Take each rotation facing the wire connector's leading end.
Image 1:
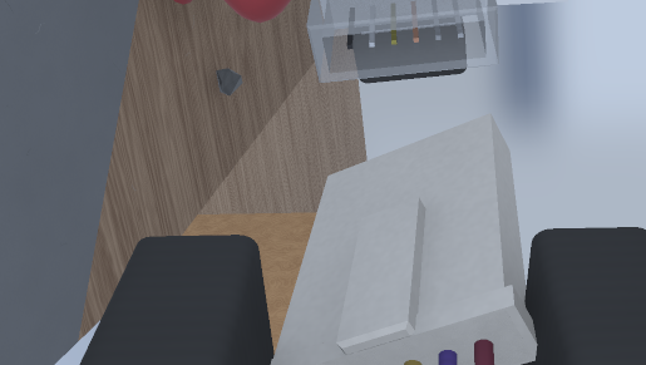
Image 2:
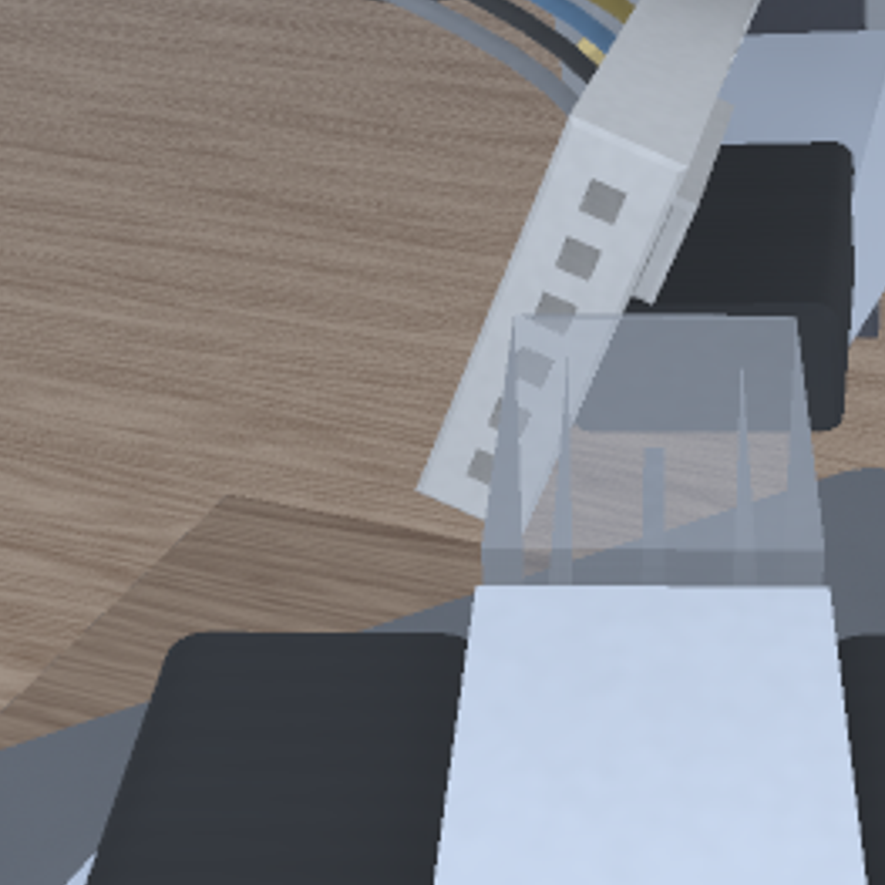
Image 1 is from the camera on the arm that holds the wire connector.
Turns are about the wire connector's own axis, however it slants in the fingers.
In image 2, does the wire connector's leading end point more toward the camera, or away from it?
Toward
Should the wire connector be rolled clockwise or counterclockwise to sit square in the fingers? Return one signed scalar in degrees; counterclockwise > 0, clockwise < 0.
+26.8
